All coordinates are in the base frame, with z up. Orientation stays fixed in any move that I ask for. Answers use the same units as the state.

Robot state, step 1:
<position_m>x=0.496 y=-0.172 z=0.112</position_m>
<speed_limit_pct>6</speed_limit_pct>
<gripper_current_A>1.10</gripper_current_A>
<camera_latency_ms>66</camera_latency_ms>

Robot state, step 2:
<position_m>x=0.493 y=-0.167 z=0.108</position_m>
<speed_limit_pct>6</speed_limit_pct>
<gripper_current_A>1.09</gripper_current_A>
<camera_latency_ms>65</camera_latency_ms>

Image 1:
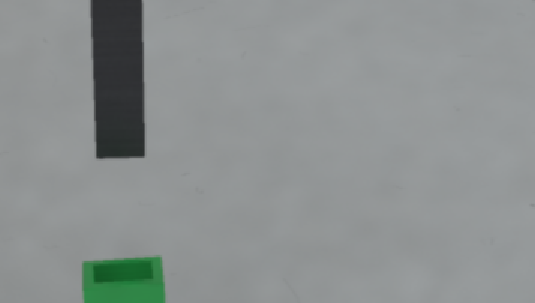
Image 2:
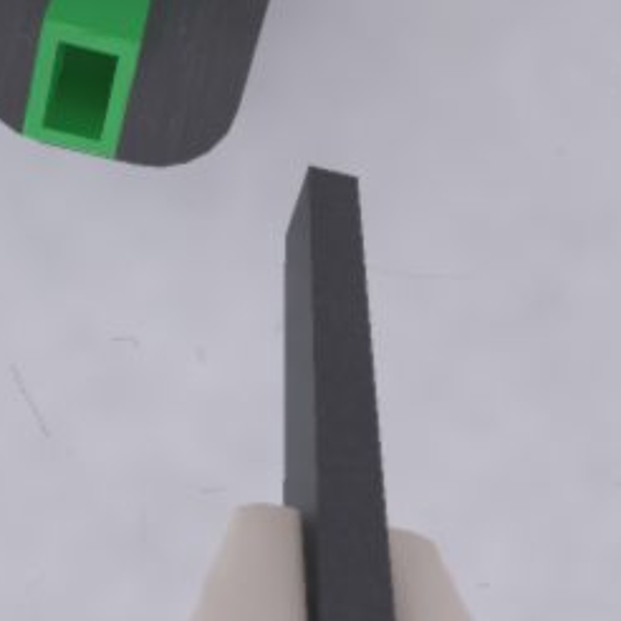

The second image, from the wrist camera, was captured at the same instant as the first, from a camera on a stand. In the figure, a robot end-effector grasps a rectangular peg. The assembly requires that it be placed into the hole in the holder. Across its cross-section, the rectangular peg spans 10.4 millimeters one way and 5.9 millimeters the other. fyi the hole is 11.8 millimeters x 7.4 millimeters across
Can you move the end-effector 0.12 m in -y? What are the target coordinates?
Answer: x=0.493 y=-0.287 z=0.108
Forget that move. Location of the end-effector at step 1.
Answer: x=0.496 y=-0.172 z=0.112
